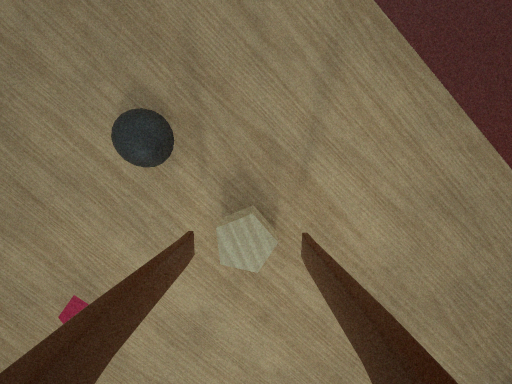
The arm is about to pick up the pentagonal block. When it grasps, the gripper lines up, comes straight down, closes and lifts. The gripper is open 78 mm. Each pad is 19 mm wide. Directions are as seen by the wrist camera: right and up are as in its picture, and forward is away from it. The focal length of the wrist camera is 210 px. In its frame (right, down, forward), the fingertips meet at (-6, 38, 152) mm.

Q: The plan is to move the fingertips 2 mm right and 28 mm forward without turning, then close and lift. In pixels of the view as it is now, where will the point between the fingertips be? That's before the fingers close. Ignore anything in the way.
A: (251, 235)

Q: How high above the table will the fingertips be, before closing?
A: 9 mm

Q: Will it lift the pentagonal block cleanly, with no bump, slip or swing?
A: Yes

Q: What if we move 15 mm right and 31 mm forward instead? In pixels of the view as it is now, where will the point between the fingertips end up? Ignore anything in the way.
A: (266, 235)

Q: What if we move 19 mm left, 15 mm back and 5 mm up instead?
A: (217, 241)

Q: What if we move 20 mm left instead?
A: (219, 243)
